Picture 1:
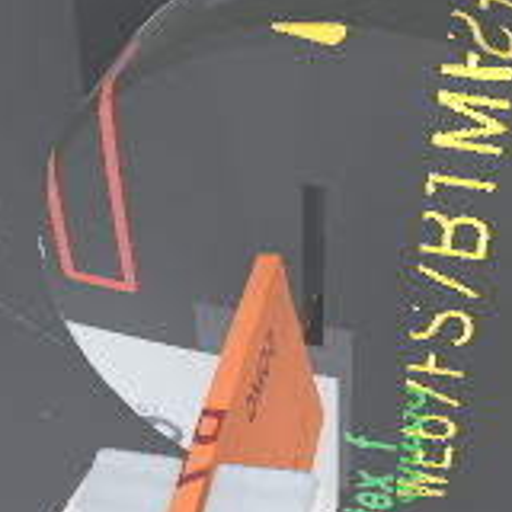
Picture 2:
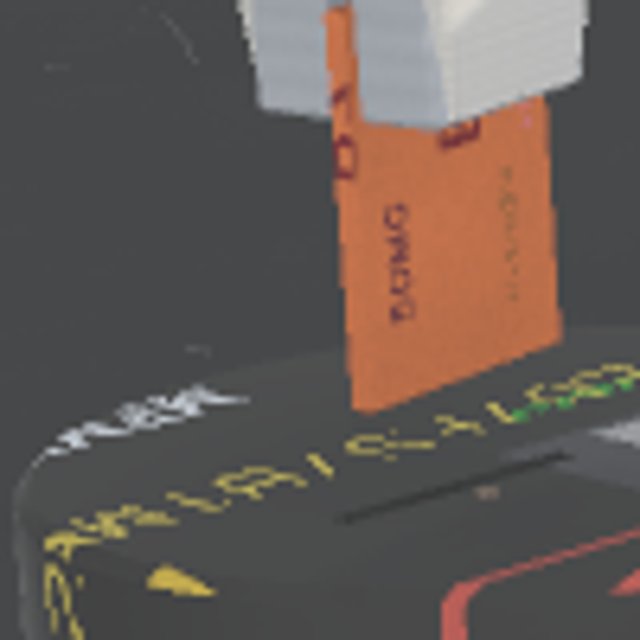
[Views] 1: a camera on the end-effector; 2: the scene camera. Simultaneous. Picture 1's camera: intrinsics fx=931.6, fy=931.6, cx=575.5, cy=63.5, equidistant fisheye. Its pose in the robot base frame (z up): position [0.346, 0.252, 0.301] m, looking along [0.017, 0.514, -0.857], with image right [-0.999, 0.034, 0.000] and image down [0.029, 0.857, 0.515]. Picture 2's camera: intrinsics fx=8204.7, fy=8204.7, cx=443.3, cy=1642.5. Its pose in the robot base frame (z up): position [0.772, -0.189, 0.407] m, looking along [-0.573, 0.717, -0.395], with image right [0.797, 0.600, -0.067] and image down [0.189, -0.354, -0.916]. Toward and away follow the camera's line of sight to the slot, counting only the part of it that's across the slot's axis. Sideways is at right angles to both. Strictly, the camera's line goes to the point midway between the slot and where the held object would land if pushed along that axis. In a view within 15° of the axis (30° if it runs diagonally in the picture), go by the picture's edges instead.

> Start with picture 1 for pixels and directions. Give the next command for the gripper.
Turn the held card 11° clockwise, as seen from its tail end. Move the held card 1 mm toward the viewer. Then push it straight in.
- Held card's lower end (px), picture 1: x=294, y=339
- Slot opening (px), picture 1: x=312, y=272
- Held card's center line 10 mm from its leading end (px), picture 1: x=271, y=416
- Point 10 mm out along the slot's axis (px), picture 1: x=292, y=340
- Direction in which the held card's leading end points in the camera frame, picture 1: [0.00, -0.51, 0.86]
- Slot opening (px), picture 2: x=454, y=487
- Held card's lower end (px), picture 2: x=457, y=376
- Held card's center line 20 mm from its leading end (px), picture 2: x=441, y=130
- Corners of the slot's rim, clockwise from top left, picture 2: x=328, y=518, x=557, y=451, x=577, y=456, x=348, y=523
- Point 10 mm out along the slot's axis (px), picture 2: x=445, y=366
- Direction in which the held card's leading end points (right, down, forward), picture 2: [0.07, 0.92, 0.40]
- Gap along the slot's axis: 9 mm
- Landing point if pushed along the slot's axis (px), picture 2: x=465, y=484
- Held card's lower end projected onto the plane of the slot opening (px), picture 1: x=312, y=279
